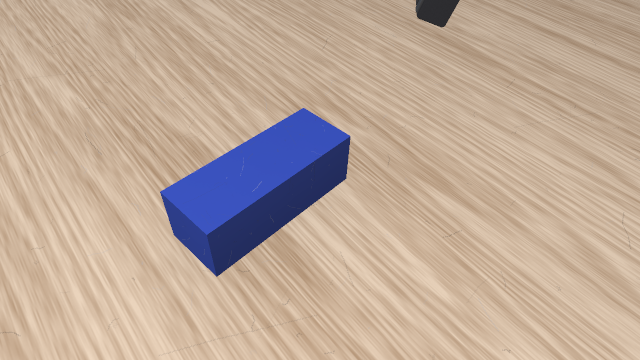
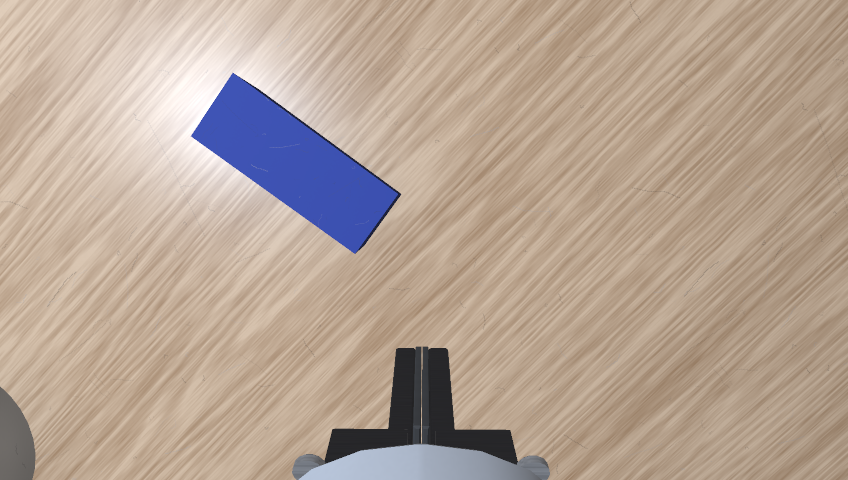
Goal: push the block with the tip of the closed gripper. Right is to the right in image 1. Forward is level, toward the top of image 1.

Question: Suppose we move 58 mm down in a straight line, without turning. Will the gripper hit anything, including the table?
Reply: No
